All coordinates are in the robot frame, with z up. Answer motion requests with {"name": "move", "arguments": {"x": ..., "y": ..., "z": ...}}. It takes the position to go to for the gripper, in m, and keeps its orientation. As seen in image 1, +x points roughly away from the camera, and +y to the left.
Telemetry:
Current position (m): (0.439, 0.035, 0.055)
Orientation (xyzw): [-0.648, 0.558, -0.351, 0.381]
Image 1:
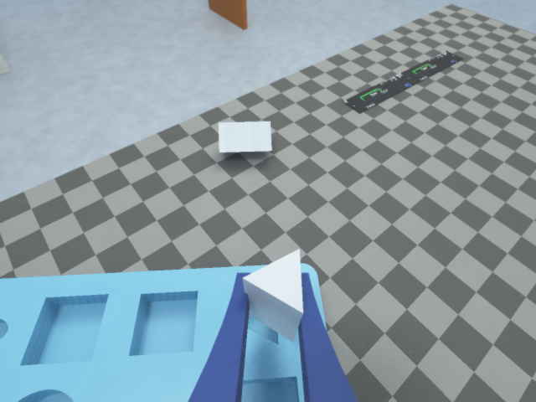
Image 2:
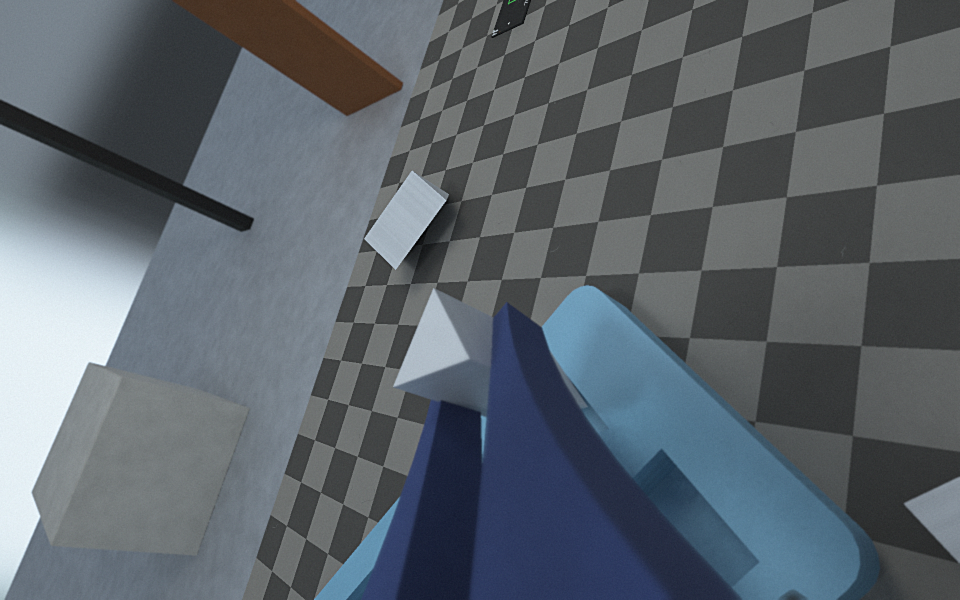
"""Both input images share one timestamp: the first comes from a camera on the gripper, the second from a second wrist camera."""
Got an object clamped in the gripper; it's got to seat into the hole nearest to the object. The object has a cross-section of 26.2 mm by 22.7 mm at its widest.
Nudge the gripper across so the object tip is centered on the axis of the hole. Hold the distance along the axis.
{"name": "move", "arguments": {"x": 0.443, "y": 0.045, "z": 0.055}}
